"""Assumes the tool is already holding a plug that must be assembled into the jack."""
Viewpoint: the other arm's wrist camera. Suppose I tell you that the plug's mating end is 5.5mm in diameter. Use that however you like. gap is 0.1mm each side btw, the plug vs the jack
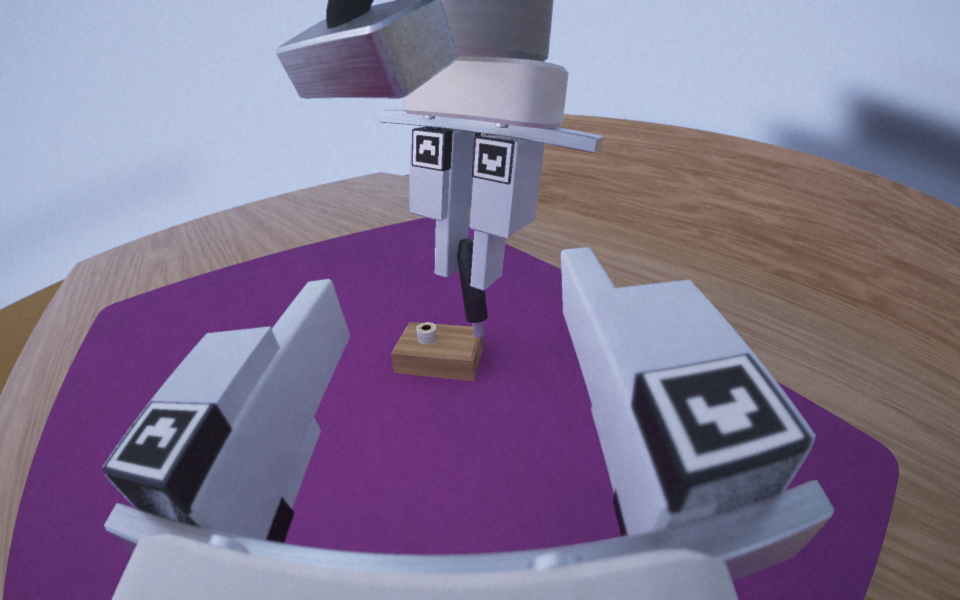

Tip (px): [479, 336]
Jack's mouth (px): [426, 327]
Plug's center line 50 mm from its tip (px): [467, 245]
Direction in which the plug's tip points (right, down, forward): [0.11, 0.90, 0.42]
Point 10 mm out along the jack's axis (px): [424, 312]
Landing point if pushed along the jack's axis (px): [479, 341]
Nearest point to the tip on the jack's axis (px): [425, 323]

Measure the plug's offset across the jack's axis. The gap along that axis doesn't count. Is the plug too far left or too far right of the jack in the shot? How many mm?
Right, 28.6 mm

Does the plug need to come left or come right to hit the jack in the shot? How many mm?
Left, 28.6 mm

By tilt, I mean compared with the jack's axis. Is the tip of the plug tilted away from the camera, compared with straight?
No

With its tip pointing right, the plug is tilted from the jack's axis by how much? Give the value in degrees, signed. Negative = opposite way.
5

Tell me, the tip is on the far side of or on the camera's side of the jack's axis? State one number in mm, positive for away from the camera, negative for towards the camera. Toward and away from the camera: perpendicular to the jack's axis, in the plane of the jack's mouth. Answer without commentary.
-17.0
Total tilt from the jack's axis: 6 degrees
